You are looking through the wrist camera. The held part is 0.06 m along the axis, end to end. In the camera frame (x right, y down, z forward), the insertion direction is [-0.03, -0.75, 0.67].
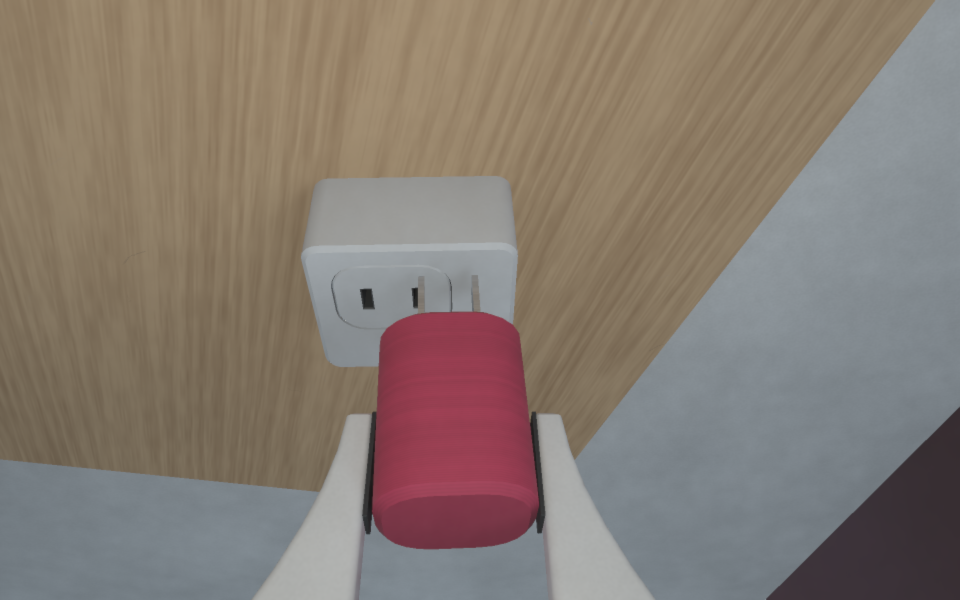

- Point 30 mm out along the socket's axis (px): [386, 399]
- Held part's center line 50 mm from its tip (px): [454, 475]
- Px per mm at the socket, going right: 4.0

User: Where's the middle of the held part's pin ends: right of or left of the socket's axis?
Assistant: Right
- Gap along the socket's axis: 2.1 mm
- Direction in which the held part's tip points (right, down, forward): [-0.05, -0.77, 0.64]
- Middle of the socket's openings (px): [392, 298]
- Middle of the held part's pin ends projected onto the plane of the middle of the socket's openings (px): [447, 277]

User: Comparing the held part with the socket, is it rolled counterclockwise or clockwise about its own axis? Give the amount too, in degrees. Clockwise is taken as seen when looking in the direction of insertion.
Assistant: Clockwise, 1°

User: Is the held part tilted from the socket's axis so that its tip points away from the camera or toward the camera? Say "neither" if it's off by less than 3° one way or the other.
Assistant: neither

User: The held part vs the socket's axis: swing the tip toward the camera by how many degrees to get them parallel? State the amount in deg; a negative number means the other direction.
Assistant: -2

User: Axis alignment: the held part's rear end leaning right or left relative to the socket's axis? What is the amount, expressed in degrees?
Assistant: Right, 1°
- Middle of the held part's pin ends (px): [448, 283]

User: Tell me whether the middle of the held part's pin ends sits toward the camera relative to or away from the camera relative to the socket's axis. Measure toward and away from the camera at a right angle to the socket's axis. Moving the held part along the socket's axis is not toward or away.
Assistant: Toward

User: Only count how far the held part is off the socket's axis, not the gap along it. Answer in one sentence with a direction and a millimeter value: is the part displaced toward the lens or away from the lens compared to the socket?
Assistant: It is displaced 8.4 mm toward the lens.
